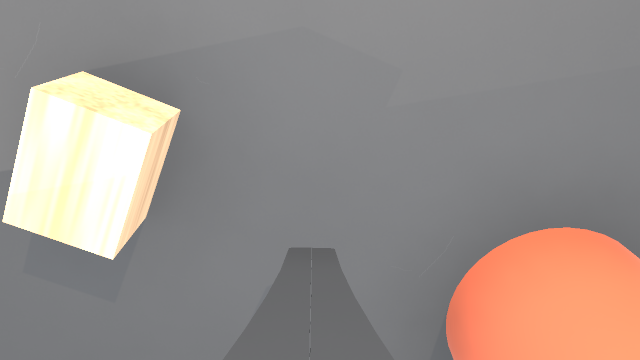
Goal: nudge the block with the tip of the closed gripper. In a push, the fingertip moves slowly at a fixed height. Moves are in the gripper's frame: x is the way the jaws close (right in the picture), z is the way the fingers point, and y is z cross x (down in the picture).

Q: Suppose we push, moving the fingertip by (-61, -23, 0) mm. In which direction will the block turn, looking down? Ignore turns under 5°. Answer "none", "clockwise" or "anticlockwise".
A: none

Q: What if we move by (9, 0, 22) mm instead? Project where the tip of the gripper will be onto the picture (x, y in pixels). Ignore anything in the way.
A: (338, 224)

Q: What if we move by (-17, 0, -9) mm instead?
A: (252, 268)

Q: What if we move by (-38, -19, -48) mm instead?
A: (123, 284)

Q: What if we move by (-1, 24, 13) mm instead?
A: (307, 295)

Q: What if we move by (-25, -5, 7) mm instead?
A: (235, 228)

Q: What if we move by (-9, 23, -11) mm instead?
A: (280, 336)
